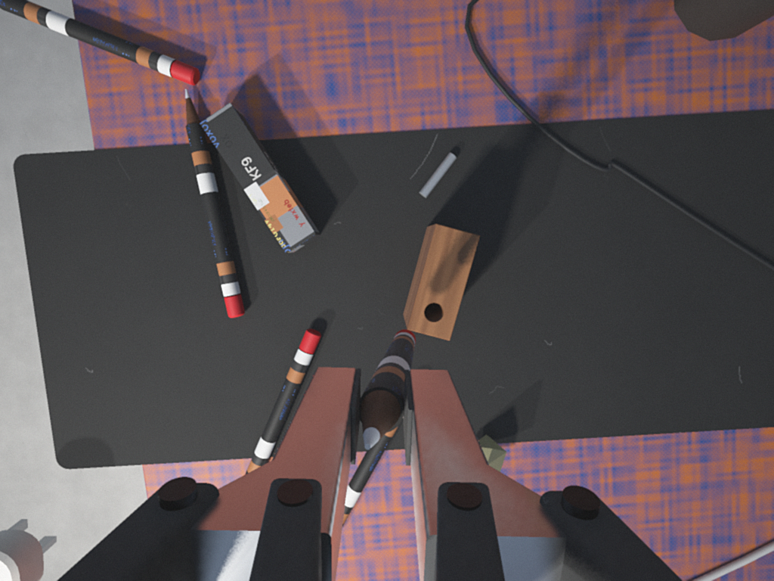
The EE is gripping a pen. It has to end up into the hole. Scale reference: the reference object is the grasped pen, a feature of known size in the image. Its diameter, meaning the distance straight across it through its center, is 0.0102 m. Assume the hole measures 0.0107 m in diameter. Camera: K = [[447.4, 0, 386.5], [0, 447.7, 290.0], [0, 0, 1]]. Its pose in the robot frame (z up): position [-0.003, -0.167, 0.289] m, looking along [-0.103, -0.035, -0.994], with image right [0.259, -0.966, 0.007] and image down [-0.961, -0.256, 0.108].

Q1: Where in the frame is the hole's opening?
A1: (433, 312)

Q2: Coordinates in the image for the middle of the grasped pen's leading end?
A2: (405, 339)

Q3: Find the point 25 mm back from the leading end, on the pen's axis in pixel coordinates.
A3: (402, 347)

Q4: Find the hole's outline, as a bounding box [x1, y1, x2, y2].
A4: [424, 302, 443, 322]

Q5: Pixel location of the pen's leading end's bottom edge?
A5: (405, 348)

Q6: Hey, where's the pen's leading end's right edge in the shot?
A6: (413, 339)

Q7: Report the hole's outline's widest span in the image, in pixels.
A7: 20

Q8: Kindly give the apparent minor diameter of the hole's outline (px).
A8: 19

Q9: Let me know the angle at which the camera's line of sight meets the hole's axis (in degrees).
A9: 11.0

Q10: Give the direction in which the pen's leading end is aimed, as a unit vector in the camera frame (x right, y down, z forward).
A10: [0.09, -0.02, 1.00]

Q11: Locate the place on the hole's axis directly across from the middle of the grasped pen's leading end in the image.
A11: (439, 320)

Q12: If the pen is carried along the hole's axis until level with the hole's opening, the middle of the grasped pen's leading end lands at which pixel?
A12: (403, 329)

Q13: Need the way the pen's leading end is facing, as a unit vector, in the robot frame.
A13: [-0.06, -0.11, -0.99]

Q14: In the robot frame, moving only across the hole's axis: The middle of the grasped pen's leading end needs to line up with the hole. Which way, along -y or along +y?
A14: -y

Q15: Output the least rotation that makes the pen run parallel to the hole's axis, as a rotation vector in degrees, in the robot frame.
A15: [6, -3, 0]

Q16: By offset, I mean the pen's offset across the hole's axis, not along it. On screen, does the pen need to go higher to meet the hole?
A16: Yes

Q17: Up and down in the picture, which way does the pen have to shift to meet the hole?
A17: Up

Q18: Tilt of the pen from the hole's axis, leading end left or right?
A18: right

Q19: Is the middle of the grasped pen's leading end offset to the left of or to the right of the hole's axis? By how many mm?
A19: 16.5 mm left

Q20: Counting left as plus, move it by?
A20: -16.5 mm

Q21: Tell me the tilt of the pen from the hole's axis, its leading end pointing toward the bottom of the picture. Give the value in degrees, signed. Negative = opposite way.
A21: 5.0

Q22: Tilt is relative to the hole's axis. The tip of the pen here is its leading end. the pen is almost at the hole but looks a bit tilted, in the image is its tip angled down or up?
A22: its tip is angled down.

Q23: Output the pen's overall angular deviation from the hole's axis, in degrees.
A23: 7.3
